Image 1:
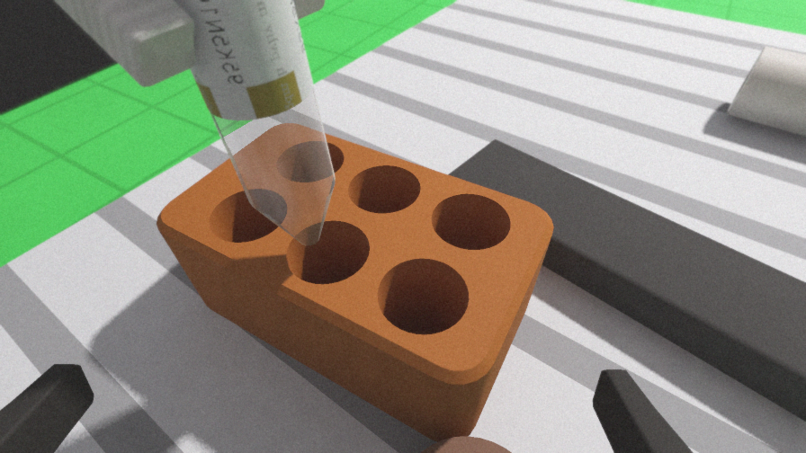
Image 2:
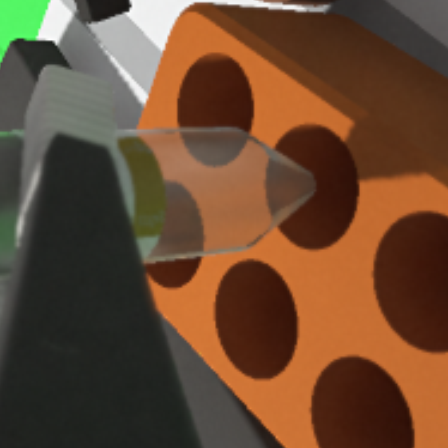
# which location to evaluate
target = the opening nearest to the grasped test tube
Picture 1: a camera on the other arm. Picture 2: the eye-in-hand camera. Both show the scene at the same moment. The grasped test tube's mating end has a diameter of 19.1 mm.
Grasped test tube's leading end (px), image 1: [309, 238]
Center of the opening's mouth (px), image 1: [328, 250]
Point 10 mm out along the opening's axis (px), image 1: [322, 223]
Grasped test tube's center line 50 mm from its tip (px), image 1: [239, 30]
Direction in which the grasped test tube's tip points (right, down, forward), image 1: [0.08, 0.70, 0.71]
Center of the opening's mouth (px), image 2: [309, 186]
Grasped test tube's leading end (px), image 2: [304, 184]
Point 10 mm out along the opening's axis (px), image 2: [266, 188]
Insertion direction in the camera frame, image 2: [0.82, 0.00, 0.57]
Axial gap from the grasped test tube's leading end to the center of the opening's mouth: 5.2 mm
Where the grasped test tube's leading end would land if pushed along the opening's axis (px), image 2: [326, 183]
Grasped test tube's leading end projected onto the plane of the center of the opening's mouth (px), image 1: [313, 252]
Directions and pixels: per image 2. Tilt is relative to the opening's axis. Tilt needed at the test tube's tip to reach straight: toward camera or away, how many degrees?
Toward, 3°
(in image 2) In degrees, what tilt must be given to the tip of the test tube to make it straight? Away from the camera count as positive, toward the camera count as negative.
-3°
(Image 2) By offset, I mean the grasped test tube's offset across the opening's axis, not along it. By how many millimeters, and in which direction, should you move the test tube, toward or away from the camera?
3.7 mm away from the camera
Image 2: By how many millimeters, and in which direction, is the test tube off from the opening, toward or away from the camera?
3.7 mm toward the camera
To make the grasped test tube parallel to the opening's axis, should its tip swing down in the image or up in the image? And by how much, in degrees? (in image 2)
Down, 1°
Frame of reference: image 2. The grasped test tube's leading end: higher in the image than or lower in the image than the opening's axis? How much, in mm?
Higher, 0.4 mm
